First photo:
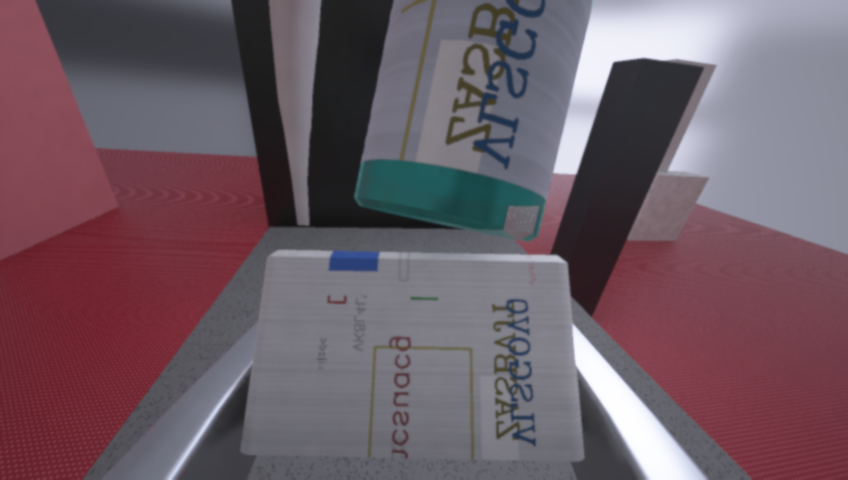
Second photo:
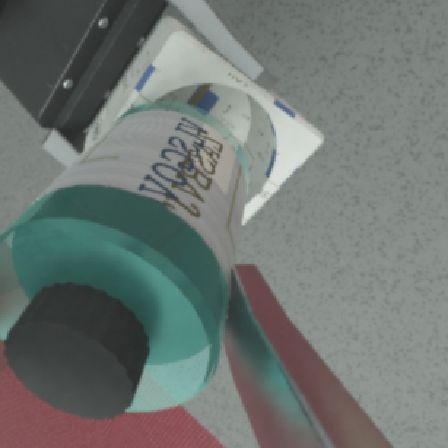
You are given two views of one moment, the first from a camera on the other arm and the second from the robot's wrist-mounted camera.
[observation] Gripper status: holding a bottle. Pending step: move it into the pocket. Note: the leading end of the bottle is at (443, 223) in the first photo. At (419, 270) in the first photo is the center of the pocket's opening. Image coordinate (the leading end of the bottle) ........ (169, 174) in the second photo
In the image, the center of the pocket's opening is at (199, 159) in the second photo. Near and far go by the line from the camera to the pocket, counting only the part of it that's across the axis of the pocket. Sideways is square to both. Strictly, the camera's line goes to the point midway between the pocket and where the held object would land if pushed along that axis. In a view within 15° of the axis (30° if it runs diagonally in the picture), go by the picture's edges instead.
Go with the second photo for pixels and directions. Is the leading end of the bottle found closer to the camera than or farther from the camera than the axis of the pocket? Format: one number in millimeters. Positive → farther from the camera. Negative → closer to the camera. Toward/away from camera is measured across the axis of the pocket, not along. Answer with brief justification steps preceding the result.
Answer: The second photo: leading end at (169, 174), pocket at (199, 159)
The first photo: leading end at (443, 223), pocket at (419, 270)
Let g be the gap along the axis, d the offset away from the second photo's camera, and s the offset to the right in the second photo
s ≈ -13.4 mm
In the second photo it looks 1.1 mm out along the axis: 0.45 g + 0.89 d + 0.07 s = 1.1
In the first photo it looks 16.0 mm out along the axis: 0.99 g - 0.09 d - 0.07 s = 16.0
Solving: g = 14.7 mm, d = -5.2 mm
Final answer: -5.2

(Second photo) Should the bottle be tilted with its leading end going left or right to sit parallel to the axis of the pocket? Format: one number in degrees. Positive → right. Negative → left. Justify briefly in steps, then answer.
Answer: Leading end at (169, 174)
50 mm back along its center line: (132, 246)
If it were straight, that would be at (186, 250)
The difference has a component of 51.2 px left
At about 3.31 px/mm, that's 51.2 / 3.31 = 15.5 mm
Its rear end leans asin(15.5 / 50) = 18° that way, so its leading end points right
Final answer: -18
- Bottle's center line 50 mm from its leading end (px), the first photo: (474, 76)
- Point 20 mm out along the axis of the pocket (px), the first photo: (421, 218)
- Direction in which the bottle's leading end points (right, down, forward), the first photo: [-0.21, 0.98, 0.05]
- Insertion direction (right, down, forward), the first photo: [-0.02, 0.98, -0.21]
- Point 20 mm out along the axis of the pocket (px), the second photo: (207, 181)
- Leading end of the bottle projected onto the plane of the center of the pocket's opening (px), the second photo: (166, 159)
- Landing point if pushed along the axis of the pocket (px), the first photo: (442, 266)
